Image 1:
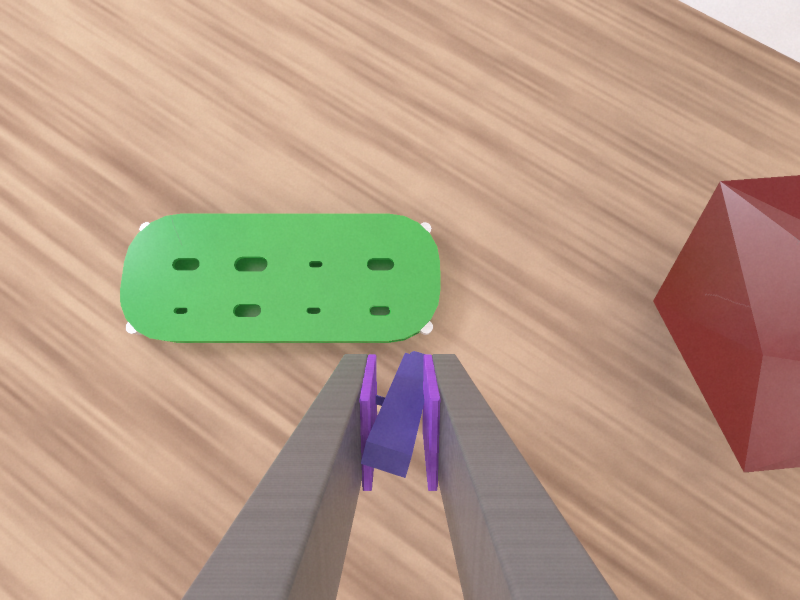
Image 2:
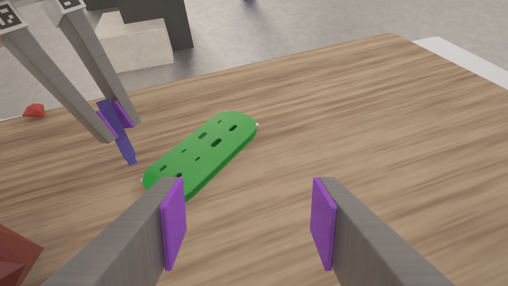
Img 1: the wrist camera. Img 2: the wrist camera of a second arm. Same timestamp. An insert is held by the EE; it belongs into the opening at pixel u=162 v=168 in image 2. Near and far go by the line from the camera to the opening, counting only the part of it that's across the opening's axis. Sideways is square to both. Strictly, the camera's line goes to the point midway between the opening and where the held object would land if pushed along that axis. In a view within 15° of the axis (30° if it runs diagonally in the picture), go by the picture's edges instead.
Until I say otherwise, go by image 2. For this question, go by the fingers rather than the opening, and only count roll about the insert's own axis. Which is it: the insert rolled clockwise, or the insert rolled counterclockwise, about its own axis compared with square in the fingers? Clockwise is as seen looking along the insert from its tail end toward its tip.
Clockwise
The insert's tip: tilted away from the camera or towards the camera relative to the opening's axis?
Towards
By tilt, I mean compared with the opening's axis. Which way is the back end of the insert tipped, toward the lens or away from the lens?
Away from the lens
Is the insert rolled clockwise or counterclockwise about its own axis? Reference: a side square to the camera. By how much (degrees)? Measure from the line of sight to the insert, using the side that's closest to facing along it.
Can't tell exactly from this view: probably between 15° clockwise and 26° counterclockwise. I'd look again from closer, or from another side.
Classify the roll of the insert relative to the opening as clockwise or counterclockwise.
Clockwise
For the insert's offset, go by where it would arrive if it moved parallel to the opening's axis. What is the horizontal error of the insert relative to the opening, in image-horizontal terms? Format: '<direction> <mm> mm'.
left 19.7 mm
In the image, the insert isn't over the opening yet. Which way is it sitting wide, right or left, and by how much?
Left, 19.7 mm
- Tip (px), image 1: (419, 356)
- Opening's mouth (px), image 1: (380, 310)
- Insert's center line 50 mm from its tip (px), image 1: (392, 439)
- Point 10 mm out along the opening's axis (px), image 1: (378, 305)
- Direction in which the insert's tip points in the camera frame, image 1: [0.17, -0.24, 0.96]
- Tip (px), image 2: (133, 164)
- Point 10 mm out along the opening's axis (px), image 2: (159, 160)
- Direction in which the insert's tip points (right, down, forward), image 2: [0.30, 0.90, 0.30]
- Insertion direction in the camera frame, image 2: [0.07, 0.73, 0.68]
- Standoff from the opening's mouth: 7.7 mm
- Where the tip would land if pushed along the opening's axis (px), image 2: (136, 170)
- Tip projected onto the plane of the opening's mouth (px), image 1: (418, 358)
